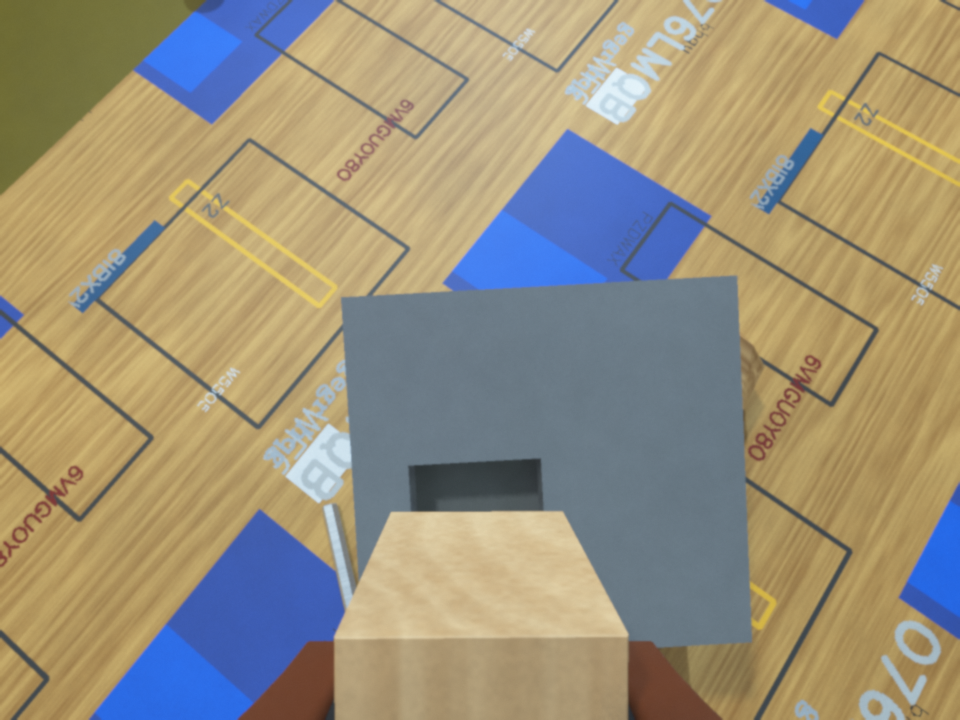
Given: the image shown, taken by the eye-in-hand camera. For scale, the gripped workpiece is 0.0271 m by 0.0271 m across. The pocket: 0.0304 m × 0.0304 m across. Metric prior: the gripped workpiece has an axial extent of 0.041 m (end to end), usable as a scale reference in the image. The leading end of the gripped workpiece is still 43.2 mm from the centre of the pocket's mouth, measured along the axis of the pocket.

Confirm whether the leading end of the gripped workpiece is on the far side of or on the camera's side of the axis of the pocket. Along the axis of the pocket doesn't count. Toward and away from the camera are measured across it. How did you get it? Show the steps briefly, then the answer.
Tip at (477, 595), pocket at (478, 527)
Gap along the axis ≈ 43.2 mm
Pushed straight in, it lands at (477, 516)
Its miss has a component of 10.7 px towards the camera
Scale that way ≈ 4.32 px/mm
Offset = 10.7 / 4.32 = 2.5 mm
Final answer: Camera's side
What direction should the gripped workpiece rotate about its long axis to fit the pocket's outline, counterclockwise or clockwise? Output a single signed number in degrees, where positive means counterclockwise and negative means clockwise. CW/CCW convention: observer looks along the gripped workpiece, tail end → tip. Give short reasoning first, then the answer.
Across its tip, its midline runs from (391, 596) to (562, 595)
Matched to the pocket, that would run from (391, 601) to (562, 590)
So it's rolled about 3° clockwise
Final answer: +3
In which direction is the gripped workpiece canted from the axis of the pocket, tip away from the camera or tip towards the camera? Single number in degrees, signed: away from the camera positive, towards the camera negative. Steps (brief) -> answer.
If it were straight, the gripped workpiece would be seen about 23° from end-on
It's seen about 23° from end-on
Its tail end leans 23 - 23 = 0°
Final answer: 0
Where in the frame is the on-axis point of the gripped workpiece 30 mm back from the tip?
(480, 709)
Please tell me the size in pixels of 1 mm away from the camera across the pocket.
4.3
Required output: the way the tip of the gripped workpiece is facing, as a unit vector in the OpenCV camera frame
[-0.02, -0.03, 1.00]
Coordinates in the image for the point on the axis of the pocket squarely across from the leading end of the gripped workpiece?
(477, 611)
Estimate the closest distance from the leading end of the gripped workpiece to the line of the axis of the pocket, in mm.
2.5 mm
